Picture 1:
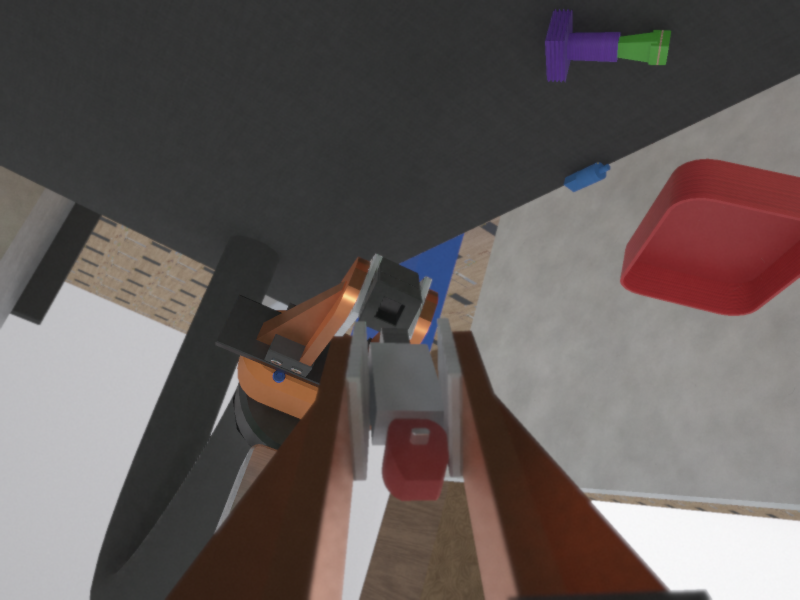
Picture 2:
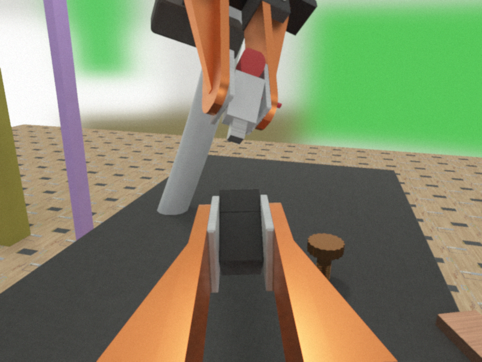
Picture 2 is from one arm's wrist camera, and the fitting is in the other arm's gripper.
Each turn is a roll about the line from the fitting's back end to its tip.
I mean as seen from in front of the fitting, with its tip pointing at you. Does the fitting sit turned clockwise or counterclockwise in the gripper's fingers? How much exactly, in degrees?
counterclockwise, 10°
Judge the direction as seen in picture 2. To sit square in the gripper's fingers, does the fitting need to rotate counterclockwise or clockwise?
clockwise
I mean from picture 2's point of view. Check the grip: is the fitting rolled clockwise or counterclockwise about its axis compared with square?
counterclockwise
